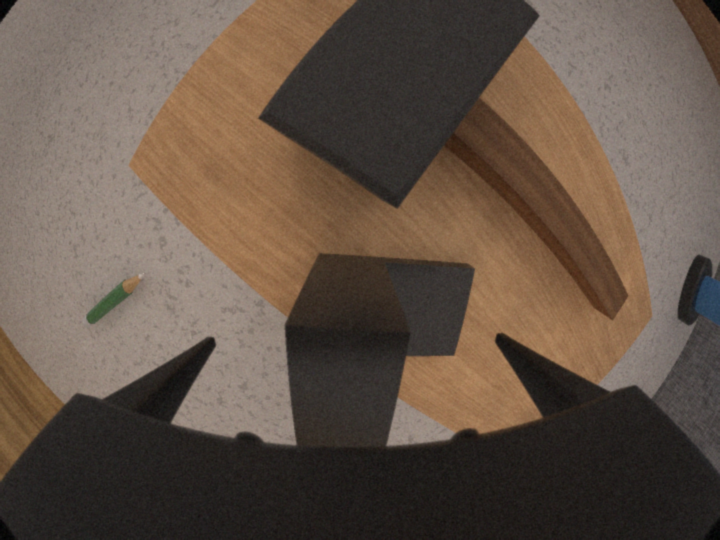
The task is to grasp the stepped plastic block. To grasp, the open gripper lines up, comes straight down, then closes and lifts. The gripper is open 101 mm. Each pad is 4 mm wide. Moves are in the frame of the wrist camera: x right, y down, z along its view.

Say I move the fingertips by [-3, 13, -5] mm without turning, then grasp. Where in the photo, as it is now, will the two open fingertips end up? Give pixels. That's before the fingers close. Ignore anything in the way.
[206, 377] and [491, 376]

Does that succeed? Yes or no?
Yes
